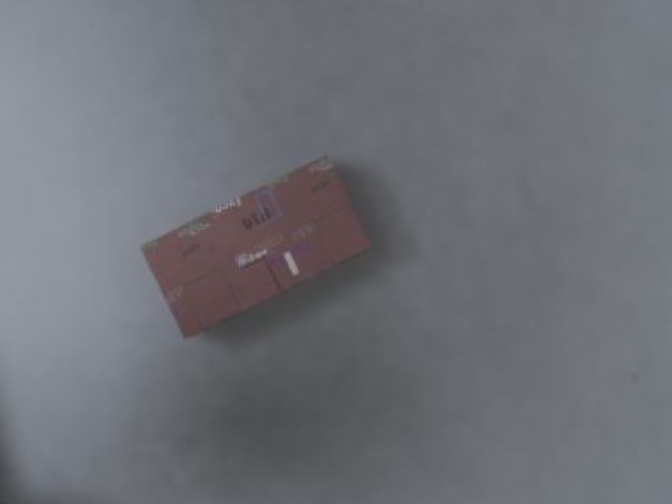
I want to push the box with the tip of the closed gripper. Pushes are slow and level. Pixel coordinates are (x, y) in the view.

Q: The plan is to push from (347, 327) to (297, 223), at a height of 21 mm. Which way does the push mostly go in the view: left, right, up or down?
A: up

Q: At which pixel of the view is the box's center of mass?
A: (259, 247)

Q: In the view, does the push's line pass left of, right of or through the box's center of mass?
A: Right of it

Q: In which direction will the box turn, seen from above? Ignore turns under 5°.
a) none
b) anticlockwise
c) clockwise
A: b
